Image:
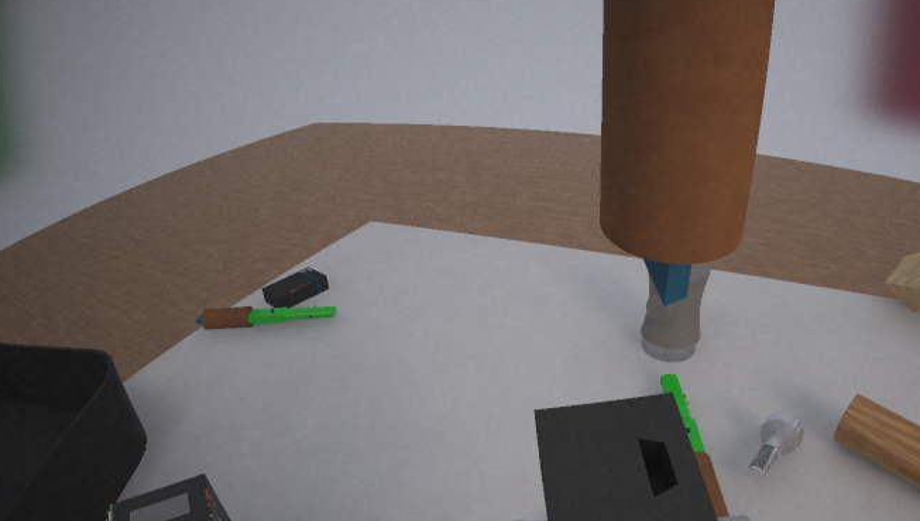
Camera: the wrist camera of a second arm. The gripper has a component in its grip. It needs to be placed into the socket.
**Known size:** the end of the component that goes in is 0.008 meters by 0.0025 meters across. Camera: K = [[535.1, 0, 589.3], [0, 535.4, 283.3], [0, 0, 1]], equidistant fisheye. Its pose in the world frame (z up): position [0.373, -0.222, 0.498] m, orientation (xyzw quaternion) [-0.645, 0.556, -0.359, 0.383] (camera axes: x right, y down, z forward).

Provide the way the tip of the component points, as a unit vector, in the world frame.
[0.16, -0.01, -0.99]
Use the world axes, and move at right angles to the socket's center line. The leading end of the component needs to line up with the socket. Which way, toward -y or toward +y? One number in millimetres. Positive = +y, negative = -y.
-2
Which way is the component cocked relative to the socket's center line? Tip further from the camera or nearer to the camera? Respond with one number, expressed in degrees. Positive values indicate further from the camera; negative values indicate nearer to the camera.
-2
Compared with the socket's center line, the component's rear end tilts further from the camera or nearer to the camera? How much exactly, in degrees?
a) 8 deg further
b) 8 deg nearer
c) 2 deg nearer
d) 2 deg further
d
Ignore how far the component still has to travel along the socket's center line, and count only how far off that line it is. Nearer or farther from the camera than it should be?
farther
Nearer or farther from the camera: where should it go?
nearer
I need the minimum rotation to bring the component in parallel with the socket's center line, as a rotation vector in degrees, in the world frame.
[1, -2, 0]
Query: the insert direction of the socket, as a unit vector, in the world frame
[0.20, 0.00, -0.98]
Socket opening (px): x=658, y=464
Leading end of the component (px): x=665, y=281
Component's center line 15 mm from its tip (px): x=679, y=134
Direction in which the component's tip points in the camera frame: [-0.01, 0.81, 0.58]
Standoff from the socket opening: 28 mm
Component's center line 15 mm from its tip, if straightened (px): x=681, y=137
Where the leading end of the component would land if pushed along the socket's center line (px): x=642, y=445
